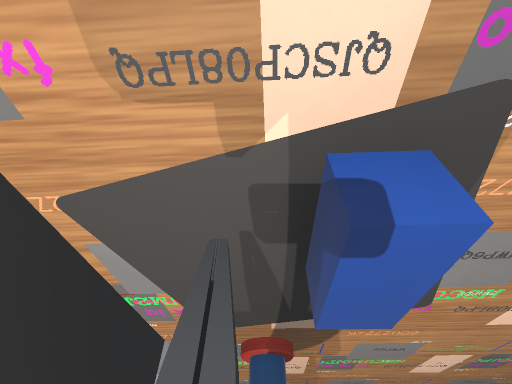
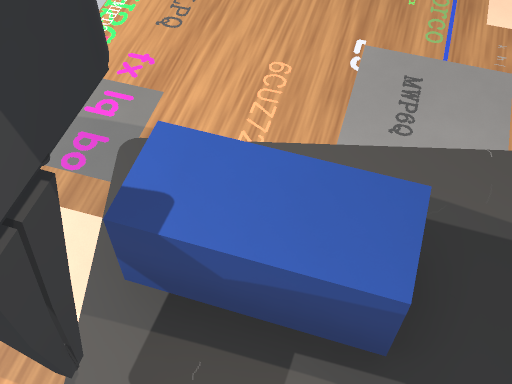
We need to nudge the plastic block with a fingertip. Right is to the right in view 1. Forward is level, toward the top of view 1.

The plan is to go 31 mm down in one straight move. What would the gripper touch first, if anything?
Nothing
